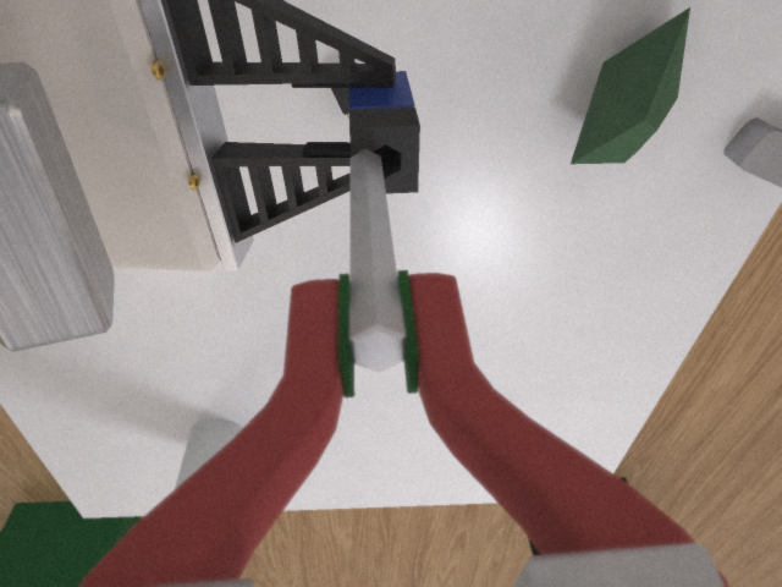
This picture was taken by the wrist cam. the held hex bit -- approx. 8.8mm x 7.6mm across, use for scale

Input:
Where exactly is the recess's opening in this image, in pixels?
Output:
(385, 161)

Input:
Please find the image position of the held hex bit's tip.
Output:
(366, 164)

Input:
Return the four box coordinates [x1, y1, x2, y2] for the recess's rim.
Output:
[369, 145, 401, 177]

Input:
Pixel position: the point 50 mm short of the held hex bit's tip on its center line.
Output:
(372, 267)

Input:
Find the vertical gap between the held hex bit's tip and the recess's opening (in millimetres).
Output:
1.4 mm

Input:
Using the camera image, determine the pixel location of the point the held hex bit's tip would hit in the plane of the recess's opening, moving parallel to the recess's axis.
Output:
(365, 162)

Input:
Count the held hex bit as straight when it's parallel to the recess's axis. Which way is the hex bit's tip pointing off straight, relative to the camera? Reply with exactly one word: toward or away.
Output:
away

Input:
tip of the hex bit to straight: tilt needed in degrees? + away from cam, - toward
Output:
-7°
